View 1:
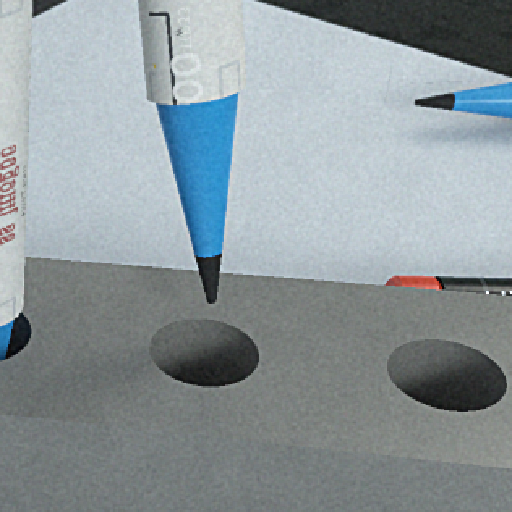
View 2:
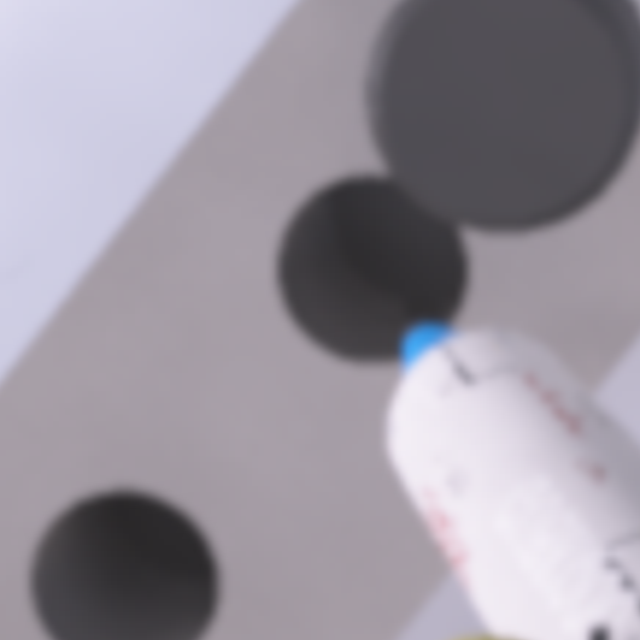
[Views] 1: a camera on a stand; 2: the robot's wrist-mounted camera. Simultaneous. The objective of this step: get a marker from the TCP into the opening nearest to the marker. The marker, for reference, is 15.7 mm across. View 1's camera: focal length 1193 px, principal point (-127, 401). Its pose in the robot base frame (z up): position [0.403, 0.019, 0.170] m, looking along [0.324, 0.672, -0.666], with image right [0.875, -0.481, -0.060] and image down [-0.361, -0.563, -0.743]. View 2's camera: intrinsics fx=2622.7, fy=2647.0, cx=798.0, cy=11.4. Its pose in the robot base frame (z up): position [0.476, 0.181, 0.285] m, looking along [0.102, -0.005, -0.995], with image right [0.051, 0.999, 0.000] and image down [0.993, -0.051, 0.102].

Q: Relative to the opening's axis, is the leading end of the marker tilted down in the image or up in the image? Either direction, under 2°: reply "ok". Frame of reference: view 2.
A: ok

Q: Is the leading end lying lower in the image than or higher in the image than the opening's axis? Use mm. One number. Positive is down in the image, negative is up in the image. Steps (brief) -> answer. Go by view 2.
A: Leading end at (413, 329), opening at (372, 269)
Gap along the axis ≈ 6.2 mm
Pushed straight in, it lands at (423, 315)
Its miss has a component of 45.8 px down in the image
Scale that way ≈ 10.2 px/mm
Offset = 45.8 / 10.2 = 4.5 mm
Final answer: 4.5

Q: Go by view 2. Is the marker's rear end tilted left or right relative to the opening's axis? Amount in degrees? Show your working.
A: Leading end at (413, 329)
50 mm back along its center line: (515, 464)
If it were straight, that would be at (318, 476)
The difference has a component of 193.3 px right
At about 13.05 px/mm, that's 193.3 / 13.05 = 14.8 mm
Its rear end leans asin(14.8 / 50) = 17° that way, so its leading end points left
Final answer: right, 17°
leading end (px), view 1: (211, 301)
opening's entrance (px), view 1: (203, 351)
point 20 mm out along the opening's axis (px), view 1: (218, 258)
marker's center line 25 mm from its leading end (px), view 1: (201, 165)
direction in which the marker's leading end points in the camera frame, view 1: [0.19, 0.88, 0.43]
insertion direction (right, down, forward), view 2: [0.00, -0.10, 0.99]
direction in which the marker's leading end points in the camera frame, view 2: [-0.30, -0.09, 0.95]
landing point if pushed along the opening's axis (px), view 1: (207, 328)
